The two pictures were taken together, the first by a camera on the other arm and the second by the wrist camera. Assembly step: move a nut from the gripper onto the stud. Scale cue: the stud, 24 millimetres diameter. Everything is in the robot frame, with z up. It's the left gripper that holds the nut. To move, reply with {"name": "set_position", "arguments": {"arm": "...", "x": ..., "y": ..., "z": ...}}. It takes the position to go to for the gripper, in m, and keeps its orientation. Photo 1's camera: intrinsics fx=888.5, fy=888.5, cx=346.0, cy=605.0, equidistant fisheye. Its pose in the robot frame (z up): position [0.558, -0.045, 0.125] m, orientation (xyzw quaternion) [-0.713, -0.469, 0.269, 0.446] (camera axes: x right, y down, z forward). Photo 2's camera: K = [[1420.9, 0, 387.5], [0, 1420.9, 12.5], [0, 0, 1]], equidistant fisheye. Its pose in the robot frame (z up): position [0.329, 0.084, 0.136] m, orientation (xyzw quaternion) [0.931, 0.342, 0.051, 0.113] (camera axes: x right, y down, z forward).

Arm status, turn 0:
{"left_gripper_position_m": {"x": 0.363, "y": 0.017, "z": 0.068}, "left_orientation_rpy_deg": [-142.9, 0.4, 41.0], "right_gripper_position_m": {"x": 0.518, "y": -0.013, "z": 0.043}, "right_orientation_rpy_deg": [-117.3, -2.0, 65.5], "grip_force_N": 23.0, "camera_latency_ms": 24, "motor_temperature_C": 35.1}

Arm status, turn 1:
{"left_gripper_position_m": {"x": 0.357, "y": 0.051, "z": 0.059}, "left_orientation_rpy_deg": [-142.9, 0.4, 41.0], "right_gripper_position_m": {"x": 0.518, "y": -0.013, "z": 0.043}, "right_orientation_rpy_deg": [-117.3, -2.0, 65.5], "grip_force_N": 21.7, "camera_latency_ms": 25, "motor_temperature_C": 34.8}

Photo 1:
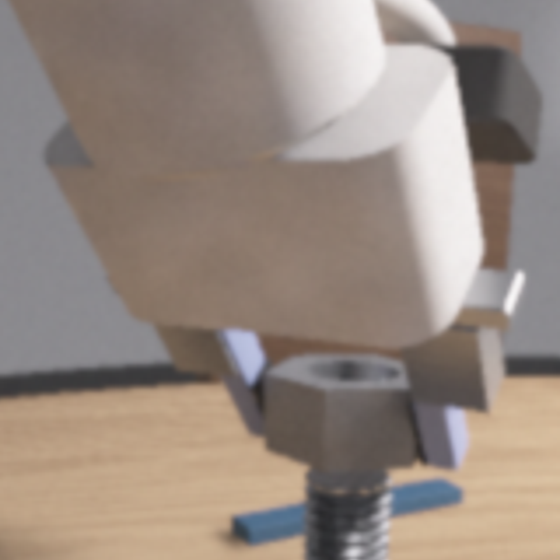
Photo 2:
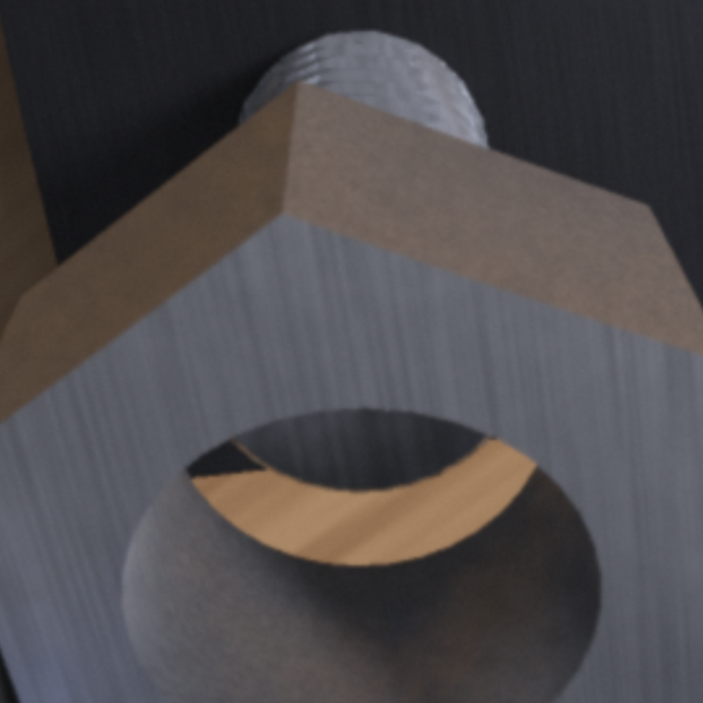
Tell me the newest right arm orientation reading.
[-117.3, -2.0, 65.5]

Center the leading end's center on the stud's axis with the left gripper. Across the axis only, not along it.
{"name": "set_position", "arguments": {"arm": "left", "x": 0.357, "y": 0.051, "z": 0.059}}

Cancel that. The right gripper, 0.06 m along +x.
{"name": "set_position", "arguments": {"arm": "right", "x": 0.578, "y": -0.013, "z": 0.043}}

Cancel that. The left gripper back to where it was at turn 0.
{"name": "set_position", "arguments": {"arm": "left", "x": 0.363, "y": 0.017, "z": 0.068}}
